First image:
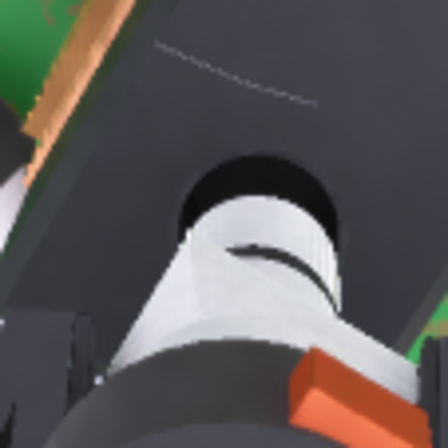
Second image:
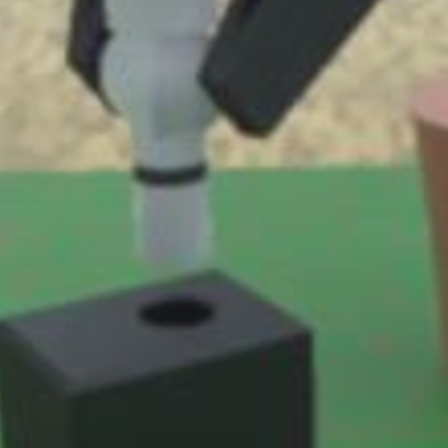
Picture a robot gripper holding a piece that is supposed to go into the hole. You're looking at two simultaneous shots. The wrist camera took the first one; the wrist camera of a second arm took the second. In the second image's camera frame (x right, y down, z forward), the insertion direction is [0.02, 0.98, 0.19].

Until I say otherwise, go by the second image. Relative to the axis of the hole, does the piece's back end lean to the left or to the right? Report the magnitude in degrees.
0°
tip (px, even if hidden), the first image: x=256, y=275
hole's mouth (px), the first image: x=258, y=238
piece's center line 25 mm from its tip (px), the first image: x=246, y=420
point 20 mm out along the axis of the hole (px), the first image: x=250, y=337
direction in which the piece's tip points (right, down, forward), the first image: [0.04, -0.42, 0.91]
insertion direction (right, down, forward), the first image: [0.04, -0.42, 0.91]
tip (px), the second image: x=173, y=254
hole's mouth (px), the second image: x=176, y=311
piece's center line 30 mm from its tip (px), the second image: x=163, y=28
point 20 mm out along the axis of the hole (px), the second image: x=170, y=166
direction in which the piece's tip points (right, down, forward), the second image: [0.02, 0.98, 0.19]
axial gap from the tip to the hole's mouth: 8 mm
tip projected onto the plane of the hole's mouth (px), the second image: x=176, y=311
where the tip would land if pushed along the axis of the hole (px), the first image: x=259, y=238
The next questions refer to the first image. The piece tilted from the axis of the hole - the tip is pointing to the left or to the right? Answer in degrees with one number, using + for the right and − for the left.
0
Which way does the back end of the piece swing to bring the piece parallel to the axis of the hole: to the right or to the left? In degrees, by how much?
0°
